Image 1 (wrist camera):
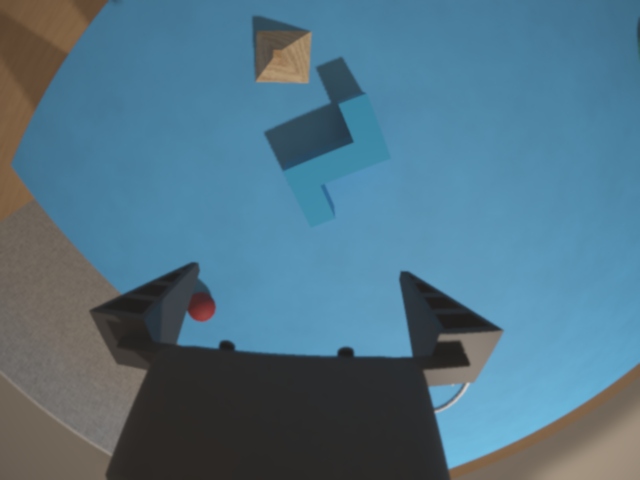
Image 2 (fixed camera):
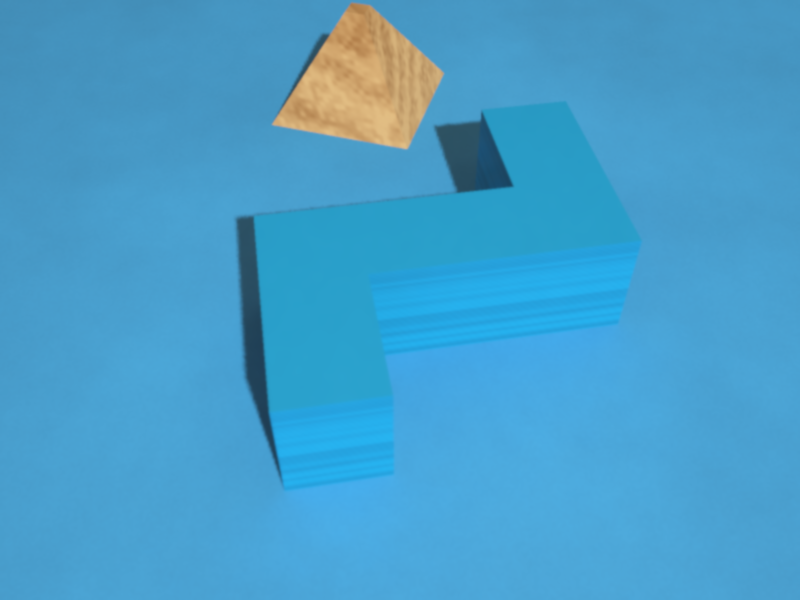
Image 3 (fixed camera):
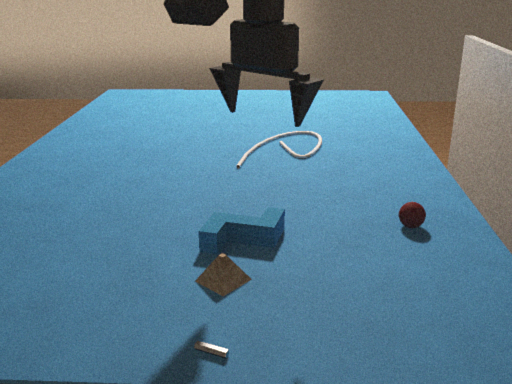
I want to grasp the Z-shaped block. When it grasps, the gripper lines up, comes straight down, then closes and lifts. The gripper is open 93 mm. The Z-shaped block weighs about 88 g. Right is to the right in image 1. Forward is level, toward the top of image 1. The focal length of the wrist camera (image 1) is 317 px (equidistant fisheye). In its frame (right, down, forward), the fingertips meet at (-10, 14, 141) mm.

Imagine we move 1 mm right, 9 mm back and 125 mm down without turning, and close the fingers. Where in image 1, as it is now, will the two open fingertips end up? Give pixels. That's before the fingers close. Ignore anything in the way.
(253, 189) and (367, 193)

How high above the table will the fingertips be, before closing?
32 mm

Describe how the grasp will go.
The fingers miss it, and close on air.

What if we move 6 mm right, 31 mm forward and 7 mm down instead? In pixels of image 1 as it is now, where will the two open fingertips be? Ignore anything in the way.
(205, 198) and (419, 206)

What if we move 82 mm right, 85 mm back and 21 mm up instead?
(364, 408) and (502, 394)

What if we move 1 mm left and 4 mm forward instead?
(195, 258) and (399, 267)

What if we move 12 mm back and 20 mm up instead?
(191, 313) and (404, 322)
